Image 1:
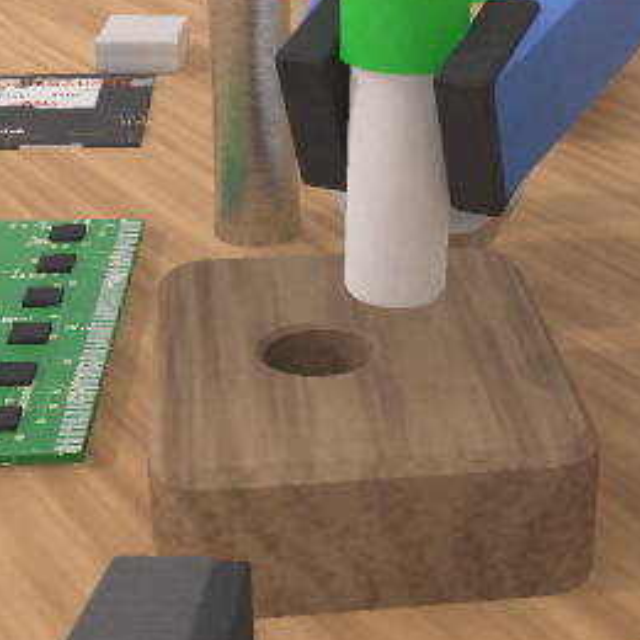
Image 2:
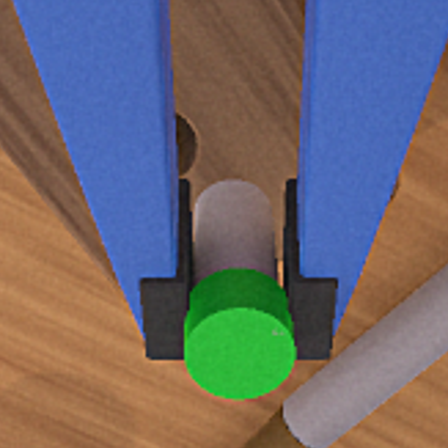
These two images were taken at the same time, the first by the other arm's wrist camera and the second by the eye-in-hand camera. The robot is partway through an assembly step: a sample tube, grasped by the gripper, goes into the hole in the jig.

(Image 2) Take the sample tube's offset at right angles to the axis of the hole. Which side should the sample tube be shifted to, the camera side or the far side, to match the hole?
The camera side, 3.5 mm.

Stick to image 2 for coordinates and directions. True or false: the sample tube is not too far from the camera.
False

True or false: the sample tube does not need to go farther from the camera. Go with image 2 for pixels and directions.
True

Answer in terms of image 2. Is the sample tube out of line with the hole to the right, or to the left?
right

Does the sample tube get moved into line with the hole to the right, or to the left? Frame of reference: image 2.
left

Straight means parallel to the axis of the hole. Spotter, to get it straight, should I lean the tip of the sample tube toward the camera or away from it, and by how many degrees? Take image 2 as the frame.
Toward the camera, 2°
